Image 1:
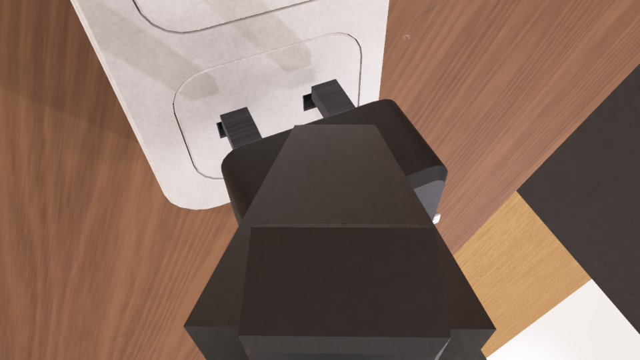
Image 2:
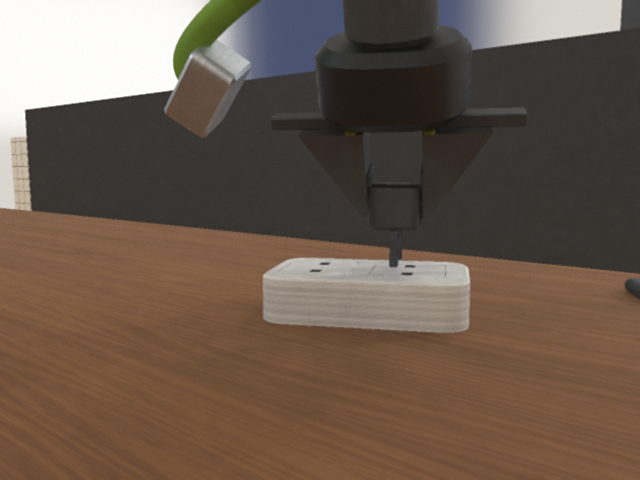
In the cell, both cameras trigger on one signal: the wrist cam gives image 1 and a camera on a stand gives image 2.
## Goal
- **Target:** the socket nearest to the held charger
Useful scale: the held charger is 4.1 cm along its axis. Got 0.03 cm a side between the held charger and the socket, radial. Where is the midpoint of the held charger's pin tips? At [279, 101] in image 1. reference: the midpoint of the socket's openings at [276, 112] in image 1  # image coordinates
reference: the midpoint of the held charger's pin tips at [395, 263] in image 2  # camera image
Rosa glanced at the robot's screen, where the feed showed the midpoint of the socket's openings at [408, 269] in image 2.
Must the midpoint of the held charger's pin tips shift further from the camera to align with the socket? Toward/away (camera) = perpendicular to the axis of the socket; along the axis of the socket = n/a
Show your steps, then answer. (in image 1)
Image 1: leading end at [279, 101], socket at [276, 112]
Image 2: leading end at [395, 263], socket at [408, 269]
Let g be the gap along the axis, d the offset away from image 1's camera, and s the offset to the right in image 1
s ≈ 1.9 mm
In image 1 it looks -1.9 mm out along the axis: 0.73 g + 0.69 d - 0.01 s = -1.9
In image 2 it looks -6.5 mm across the axis (right is positive): 0.98 d - 0.21 s = -6.5
Solving: g = 3.3 mm, d = -6.2 mm
Final answer: Yes

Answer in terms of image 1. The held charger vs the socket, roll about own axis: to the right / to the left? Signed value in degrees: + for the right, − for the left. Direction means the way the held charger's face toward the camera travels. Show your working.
Across its leading end, its midline runs from [220, 120] to [334, 83]
Matched to the socket, that would run from [220, 120] to [334, 83]
So it's rolled about 0°
Final answer: 0

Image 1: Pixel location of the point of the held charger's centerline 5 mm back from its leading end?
[287, 115]

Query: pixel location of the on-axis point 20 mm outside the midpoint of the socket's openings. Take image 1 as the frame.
[308, 170]

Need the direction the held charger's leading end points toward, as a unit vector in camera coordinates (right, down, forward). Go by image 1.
[-0.40, -0.72, 0.56]

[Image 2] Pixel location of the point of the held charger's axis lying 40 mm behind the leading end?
[396, 184]

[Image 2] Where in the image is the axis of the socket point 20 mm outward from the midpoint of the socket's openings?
[409, 230]

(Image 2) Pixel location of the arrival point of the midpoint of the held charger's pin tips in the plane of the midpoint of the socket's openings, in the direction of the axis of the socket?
[395, 269]

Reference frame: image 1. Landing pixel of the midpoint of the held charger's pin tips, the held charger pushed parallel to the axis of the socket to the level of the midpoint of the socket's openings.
[274, 92]
